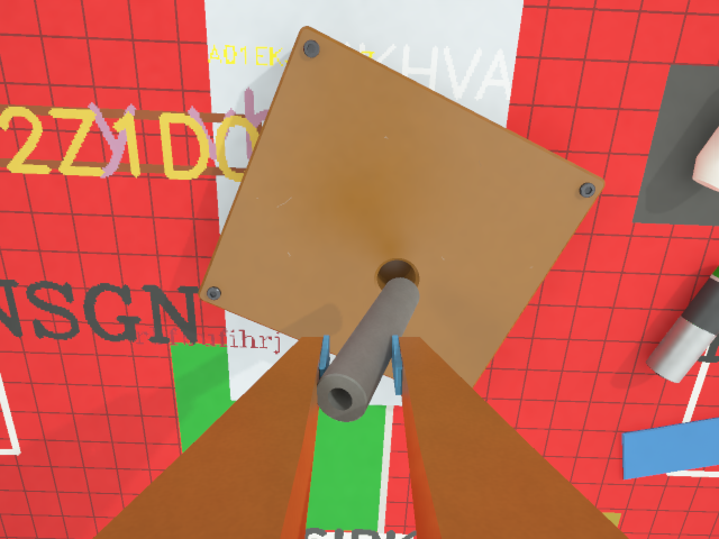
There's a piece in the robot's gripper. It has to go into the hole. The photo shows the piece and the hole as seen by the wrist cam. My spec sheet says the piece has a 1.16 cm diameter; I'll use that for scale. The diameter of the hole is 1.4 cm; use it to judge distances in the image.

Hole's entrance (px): [396, 279]
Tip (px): [401, 294]
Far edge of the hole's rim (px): [400, 297]
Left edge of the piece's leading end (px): [383, 296]
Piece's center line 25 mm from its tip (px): [381, 329]
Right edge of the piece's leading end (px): [419, 293]
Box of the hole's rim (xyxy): [377, 261, 416, 297]
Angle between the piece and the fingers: 16.9°
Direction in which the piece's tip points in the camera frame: [0.29, -0.33, 0.90]
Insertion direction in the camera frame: [0.00, -0.36, 0.93]
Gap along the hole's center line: 21 mm
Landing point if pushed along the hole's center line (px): [396, 271]
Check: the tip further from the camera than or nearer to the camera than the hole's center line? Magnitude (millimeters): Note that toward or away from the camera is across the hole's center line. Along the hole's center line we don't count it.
3 mm nearer
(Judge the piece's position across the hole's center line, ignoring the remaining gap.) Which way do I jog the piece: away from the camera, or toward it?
away
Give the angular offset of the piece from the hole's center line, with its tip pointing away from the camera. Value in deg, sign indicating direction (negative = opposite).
4.3
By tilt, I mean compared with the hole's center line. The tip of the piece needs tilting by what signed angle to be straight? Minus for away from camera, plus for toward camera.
+4.3°
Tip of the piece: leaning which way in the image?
Right
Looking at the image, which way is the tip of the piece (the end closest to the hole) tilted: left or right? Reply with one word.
right
